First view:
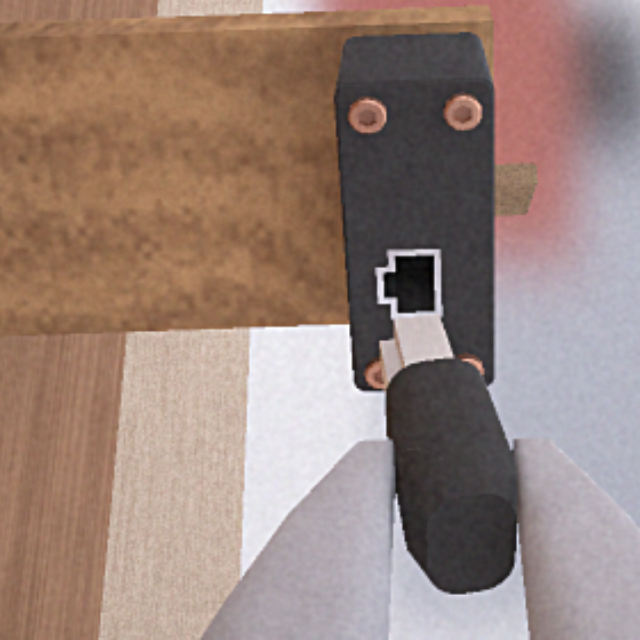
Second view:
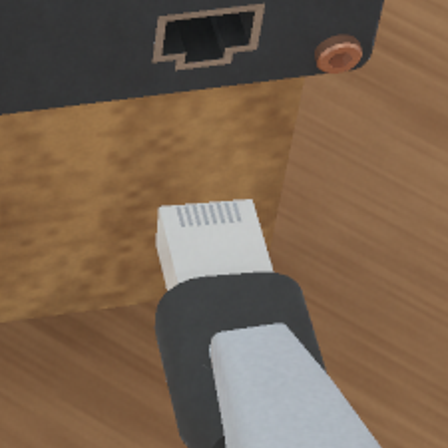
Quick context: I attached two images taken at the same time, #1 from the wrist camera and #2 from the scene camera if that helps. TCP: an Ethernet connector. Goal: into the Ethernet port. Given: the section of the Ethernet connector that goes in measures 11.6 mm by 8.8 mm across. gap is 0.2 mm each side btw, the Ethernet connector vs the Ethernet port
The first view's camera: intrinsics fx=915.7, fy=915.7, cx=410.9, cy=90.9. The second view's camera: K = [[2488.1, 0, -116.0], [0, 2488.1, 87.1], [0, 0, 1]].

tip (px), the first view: (417,350)
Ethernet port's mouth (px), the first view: (415,284)
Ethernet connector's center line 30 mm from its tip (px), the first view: (458,496)
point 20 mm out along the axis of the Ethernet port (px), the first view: (417,354)
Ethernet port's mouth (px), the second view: (208,33)
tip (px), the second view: (203,220)
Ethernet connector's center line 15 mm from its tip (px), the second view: (227,309)
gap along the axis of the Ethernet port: 29.9 mm
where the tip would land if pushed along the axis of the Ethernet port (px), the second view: (148,39)
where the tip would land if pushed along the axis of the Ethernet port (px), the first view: (414,244)
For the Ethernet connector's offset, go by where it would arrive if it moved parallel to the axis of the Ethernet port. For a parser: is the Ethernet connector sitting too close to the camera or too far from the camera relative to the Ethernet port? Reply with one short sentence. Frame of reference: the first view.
It is too close to the camera.
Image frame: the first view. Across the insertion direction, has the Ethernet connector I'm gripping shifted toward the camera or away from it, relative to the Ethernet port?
It has shifted toward the camera.
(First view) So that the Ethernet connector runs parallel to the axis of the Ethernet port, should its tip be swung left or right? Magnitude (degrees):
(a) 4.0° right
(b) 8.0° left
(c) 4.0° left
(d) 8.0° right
d
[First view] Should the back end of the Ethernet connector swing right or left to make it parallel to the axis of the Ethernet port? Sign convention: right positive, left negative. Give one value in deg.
-8.0
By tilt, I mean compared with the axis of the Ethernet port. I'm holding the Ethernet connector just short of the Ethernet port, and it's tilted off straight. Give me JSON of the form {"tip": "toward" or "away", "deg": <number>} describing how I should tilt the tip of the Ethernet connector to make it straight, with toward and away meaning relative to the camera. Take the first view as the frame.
{"tip": "toward", "deg": 3.7}
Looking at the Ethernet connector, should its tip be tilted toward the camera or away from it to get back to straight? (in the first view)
toward
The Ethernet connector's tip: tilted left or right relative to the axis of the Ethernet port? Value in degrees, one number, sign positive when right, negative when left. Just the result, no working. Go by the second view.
1.2
